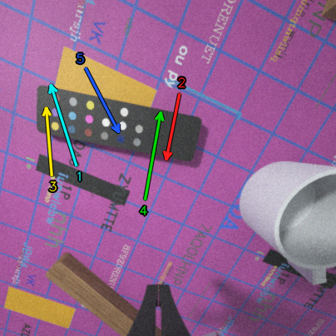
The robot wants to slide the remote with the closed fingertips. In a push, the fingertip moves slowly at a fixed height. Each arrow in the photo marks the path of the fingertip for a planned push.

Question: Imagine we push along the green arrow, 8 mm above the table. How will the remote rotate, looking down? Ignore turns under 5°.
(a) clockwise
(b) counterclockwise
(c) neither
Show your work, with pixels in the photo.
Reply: The push goes from (145, 199) to (160, 112).
In the photo, it goes mostly up.
The center of mass is at (119, 125).
The push's line passes right of the center of mass.
Pushing up, right of the center of mass, turns it counterclockwise.
Answer: b
